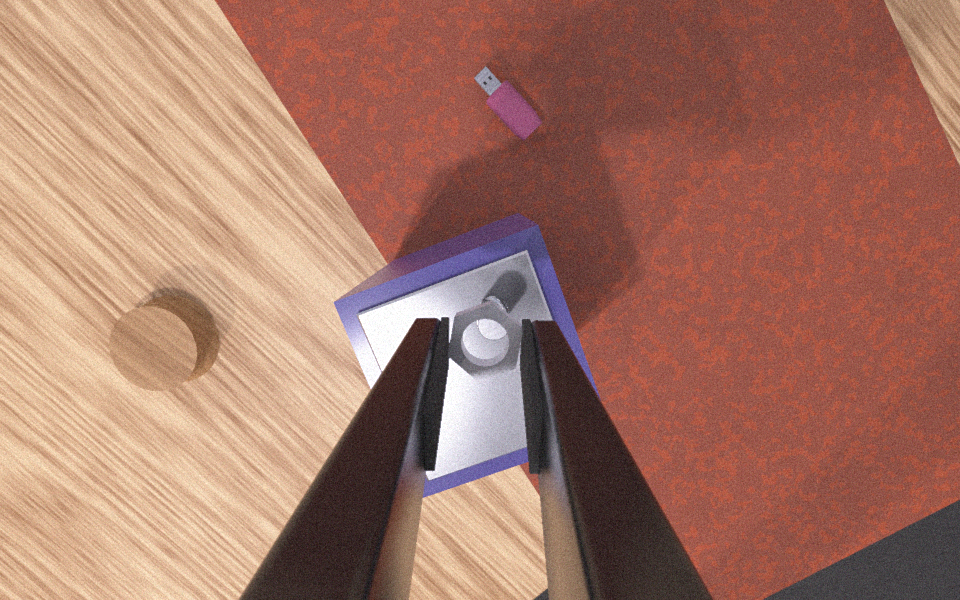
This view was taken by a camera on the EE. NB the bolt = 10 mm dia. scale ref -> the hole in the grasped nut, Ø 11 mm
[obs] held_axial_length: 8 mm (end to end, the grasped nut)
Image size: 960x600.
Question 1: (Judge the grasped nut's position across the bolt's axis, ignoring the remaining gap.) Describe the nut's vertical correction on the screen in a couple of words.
Move it down
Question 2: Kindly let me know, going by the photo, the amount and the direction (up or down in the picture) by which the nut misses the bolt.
Up, 3 mm
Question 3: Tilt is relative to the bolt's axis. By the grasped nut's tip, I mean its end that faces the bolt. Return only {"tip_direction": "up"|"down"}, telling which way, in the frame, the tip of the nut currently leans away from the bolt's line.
{"tip_direction": "down"}
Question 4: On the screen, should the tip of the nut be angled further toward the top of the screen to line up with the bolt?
Yes
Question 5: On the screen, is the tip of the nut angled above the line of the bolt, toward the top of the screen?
No
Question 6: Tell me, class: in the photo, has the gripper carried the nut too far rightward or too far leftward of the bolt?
It has carried it too far leftward.
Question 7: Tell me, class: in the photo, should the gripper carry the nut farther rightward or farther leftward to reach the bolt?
It should carry it farther rightward.
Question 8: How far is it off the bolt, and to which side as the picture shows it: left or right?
2 mm to the left
